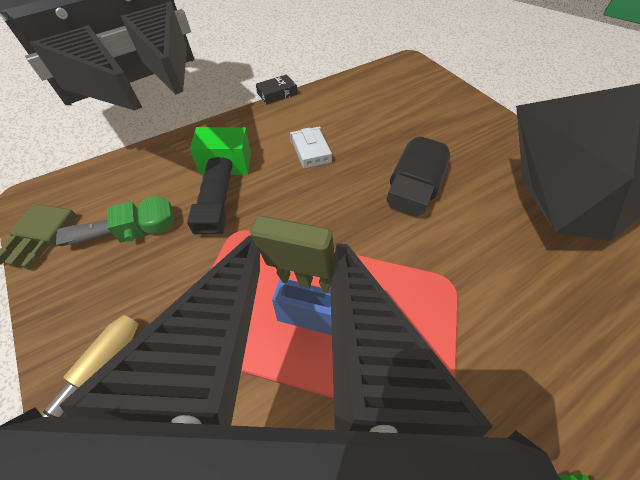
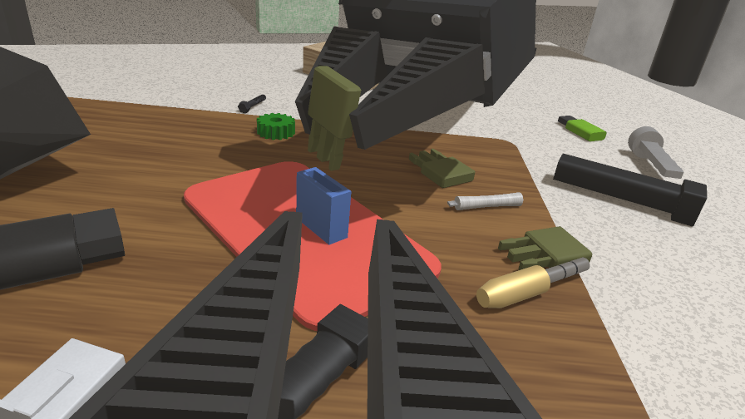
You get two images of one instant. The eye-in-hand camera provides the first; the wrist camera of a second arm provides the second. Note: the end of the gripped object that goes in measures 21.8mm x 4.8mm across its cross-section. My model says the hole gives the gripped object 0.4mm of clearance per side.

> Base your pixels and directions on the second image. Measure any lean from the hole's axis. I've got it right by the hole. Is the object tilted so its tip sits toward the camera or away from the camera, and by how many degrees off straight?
Tip away from the camera, 2.2°
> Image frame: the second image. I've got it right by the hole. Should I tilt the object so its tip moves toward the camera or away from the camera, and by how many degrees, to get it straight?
Tip toward the camera, 2.2°
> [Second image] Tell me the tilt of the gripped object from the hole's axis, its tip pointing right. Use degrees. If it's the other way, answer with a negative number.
-6.6
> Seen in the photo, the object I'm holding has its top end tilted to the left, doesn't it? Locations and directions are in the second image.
No
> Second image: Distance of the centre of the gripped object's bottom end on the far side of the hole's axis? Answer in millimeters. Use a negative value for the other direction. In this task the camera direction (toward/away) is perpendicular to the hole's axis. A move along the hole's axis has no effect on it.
-0.6
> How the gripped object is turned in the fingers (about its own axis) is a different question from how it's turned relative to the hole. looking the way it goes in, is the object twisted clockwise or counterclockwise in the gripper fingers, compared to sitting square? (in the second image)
clockwise
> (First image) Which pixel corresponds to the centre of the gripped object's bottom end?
[306, 282]
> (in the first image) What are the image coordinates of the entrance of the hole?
[306, 295]
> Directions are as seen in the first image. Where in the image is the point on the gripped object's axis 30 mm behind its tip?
[294, 245]
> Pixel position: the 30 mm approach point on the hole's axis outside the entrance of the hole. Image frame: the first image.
[305, 260]
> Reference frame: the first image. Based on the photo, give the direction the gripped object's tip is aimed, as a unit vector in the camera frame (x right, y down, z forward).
[0.10, 0.53, 0.84]
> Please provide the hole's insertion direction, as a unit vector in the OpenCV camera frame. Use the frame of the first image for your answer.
[-0.02, 0.57, 0.82]
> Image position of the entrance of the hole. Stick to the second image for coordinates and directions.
[323, 180]
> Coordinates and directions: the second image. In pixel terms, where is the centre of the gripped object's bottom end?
[323, 159]
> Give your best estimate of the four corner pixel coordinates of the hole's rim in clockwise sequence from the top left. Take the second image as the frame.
[304, 172], [314, 170], [342, 189], [332, 192]
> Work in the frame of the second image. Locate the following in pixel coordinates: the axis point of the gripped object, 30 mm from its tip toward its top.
[334, 97]
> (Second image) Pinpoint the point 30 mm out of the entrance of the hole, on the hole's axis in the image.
[326, 120]
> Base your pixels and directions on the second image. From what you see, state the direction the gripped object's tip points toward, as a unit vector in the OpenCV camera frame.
[-0.20, 0.82, 0.53]
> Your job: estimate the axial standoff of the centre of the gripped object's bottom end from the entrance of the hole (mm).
11.2 mm
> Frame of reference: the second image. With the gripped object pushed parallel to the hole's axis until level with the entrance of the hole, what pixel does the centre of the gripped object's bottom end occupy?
[322, 181]
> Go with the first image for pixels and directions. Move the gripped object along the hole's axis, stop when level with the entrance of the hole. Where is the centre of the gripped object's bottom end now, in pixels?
[306, 294]
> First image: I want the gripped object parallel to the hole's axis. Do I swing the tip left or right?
Left
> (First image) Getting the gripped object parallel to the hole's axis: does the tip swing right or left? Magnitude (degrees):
Left, 6.6°
